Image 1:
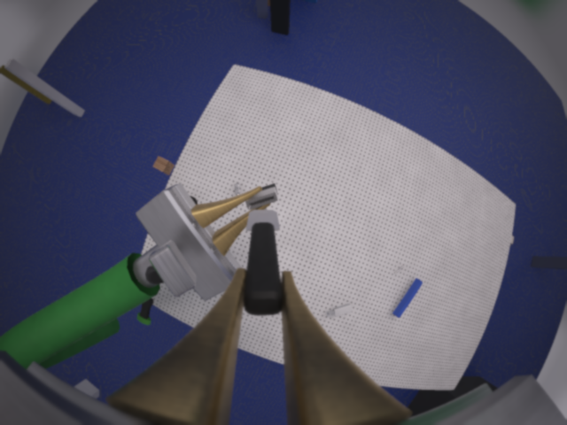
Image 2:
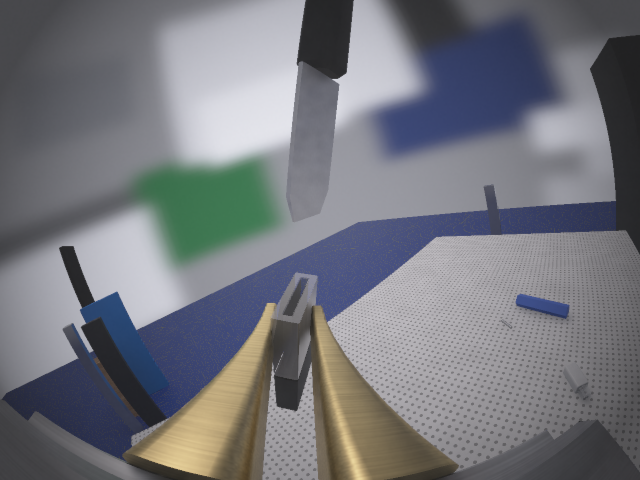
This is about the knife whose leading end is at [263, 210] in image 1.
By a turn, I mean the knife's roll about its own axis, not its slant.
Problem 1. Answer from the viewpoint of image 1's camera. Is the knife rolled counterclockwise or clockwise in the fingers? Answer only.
counterclockwise
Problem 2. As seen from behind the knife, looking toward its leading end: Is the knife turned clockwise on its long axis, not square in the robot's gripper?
no
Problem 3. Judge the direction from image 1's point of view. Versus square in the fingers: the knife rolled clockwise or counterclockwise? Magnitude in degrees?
4° counterclockwise
